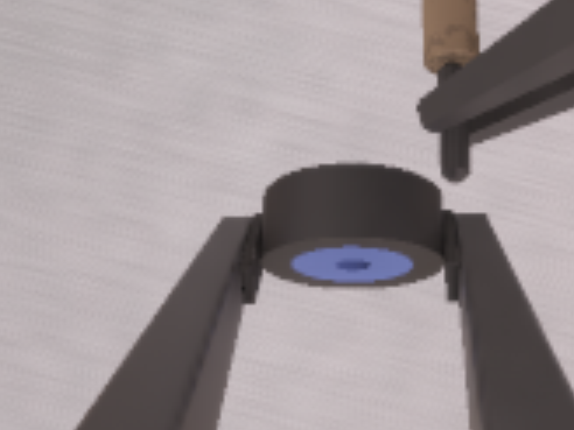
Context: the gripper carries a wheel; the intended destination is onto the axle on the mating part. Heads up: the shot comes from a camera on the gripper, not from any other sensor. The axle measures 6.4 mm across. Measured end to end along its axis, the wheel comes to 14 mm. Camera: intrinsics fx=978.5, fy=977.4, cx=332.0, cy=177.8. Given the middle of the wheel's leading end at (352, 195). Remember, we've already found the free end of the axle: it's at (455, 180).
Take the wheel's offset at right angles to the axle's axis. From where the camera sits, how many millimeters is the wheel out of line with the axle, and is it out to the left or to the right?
20.8 mm, to the left

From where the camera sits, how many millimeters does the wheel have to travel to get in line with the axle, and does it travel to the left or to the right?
20.8 mm, to the right

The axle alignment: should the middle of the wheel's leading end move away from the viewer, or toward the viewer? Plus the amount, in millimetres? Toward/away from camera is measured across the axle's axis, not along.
away, 12.0 mm

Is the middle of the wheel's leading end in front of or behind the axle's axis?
in front

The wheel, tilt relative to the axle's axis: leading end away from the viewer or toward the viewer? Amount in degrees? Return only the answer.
0.0 degrees

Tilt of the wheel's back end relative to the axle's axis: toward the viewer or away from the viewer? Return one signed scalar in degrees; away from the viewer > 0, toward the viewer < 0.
0.0

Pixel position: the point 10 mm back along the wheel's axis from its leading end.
(352, 243)

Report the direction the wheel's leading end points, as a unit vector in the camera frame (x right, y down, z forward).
[0.01, -0.93, 0.37]

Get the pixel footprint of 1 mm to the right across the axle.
4.8

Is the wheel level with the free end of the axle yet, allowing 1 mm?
no

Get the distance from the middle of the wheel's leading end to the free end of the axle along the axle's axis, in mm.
7.5 mm

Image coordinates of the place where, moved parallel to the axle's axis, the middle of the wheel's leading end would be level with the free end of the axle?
(352, 159)

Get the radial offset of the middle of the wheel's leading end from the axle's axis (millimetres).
24.0 mm
